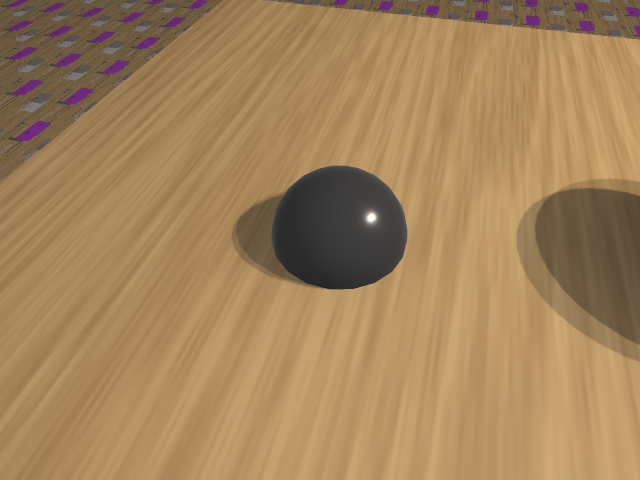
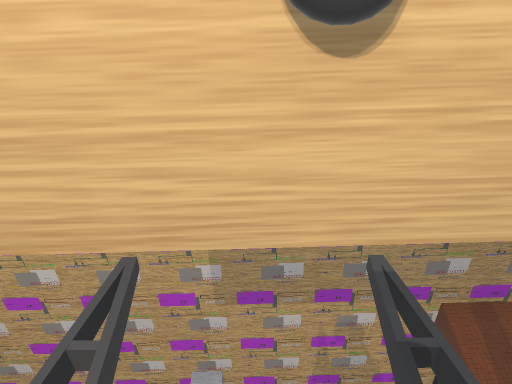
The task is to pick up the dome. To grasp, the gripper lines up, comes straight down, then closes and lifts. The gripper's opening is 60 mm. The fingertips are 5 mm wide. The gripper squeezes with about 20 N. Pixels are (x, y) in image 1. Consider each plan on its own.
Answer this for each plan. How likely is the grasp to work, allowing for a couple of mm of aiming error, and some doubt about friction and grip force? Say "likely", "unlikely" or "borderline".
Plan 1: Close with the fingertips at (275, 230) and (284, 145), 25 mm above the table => unlikely
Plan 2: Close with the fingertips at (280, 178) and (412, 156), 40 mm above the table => unlikely
